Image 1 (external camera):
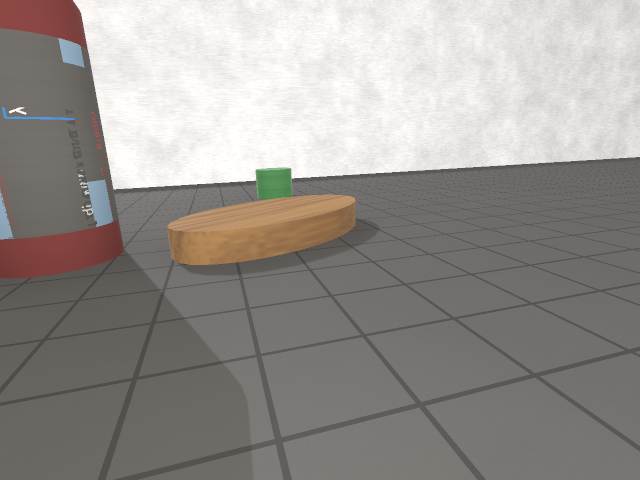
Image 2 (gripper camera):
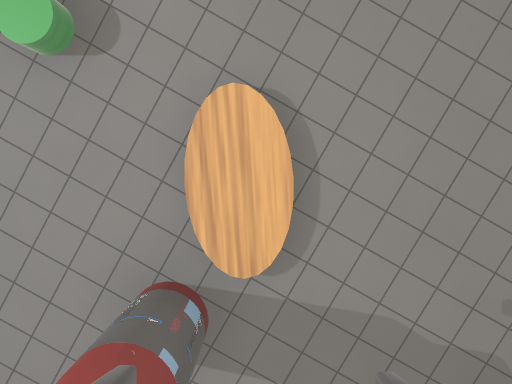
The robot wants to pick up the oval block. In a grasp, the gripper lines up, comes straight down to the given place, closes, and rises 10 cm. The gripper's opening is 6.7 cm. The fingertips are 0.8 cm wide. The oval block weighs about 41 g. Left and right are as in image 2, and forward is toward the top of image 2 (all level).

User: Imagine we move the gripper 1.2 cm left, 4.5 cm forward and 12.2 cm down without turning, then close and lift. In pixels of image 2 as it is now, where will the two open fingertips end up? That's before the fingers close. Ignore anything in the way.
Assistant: (180, 188) and (298, 190)

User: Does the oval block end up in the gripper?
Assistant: Yes

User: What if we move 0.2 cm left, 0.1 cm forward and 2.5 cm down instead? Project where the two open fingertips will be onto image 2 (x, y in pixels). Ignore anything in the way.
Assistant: (152, 335) and (349, 339)
